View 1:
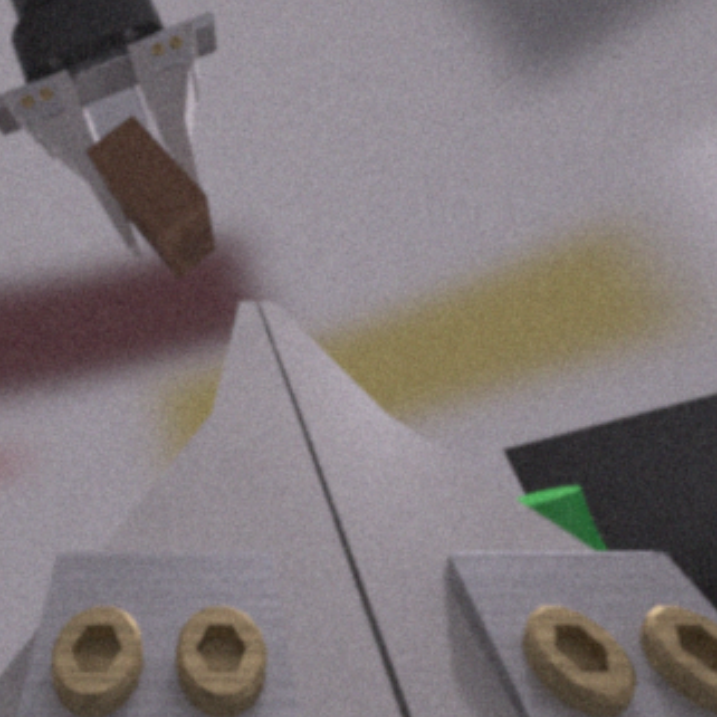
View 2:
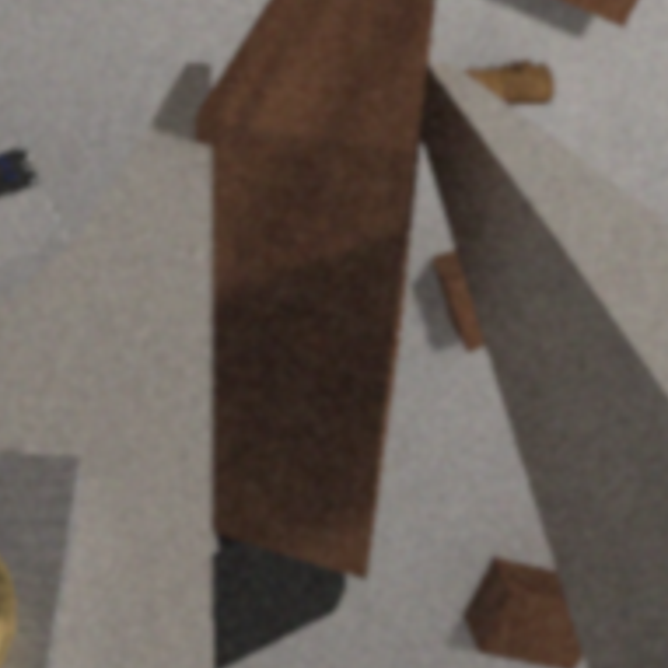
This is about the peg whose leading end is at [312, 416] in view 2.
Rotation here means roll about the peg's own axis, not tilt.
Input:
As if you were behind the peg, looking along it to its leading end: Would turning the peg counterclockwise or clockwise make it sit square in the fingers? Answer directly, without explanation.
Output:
counterclockwise

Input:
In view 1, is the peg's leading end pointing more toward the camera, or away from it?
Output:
toward
